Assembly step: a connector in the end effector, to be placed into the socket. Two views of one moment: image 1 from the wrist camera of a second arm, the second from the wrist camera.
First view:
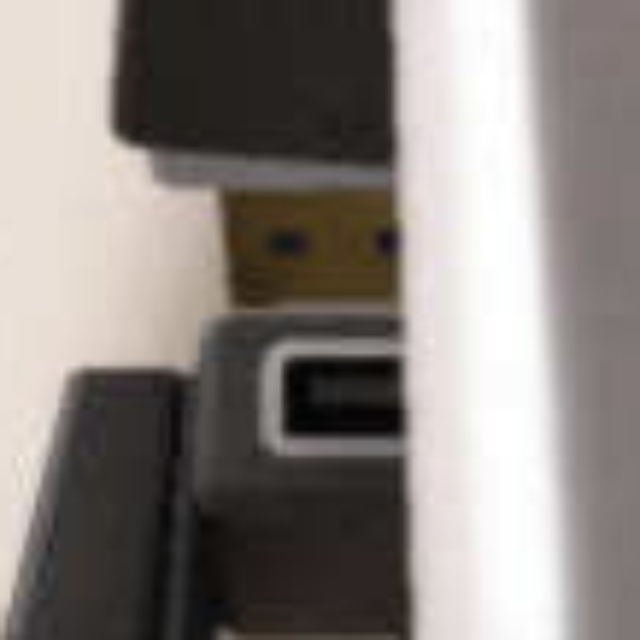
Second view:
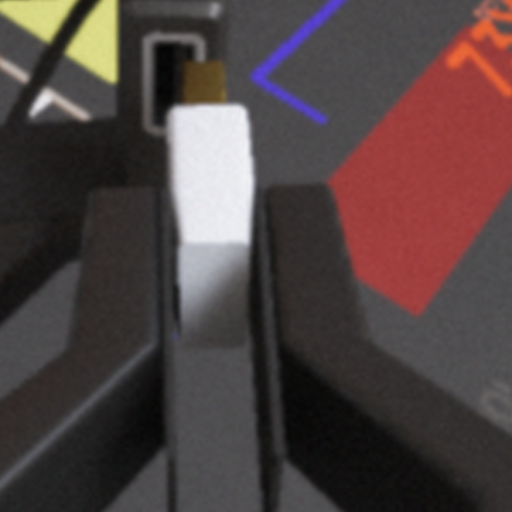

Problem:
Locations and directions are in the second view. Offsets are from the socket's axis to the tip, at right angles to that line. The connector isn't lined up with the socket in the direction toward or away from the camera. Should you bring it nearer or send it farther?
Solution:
Farther
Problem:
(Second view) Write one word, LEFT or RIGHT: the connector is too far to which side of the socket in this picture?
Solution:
RIGHT
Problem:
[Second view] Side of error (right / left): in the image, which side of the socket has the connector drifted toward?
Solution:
Right
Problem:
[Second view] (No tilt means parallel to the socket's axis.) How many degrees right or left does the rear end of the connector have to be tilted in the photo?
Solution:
2° left.
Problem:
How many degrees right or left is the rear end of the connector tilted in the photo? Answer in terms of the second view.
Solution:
2° right.
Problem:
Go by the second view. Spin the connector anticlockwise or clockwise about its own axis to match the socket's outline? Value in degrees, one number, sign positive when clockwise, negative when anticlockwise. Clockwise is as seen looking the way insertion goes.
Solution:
2
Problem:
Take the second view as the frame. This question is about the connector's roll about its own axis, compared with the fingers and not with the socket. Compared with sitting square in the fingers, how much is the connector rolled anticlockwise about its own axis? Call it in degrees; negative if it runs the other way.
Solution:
0
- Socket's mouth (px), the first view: (398, 397)
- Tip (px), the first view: (344, 272)
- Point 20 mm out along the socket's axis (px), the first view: (396, 177)
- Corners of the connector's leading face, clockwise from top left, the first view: (229, 239), (458, 234), (461, 305), (229, 310)
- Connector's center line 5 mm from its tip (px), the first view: (342, 213)
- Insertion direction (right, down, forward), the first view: [-0.01, 0.49, 0.87]
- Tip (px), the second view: (202, 102)
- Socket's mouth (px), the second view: (173, 85)
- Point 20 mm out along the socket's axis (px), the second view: (170, 195)
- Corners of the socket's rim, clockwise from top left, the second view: (151, 40), (196, 41), (193, 128), (151, 127)
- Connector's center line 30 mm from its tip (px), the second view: (213, 287)
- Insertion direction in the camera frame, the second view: [0.00, -0.70, 0.72]
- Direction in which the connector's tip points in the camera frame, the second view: [-0.04, -0.70, 0.72]
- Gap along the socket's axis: 0.007 m
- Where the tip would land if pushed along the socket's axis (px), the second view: (202, 67)
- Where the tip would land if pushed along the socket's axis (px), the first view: (347, 343)
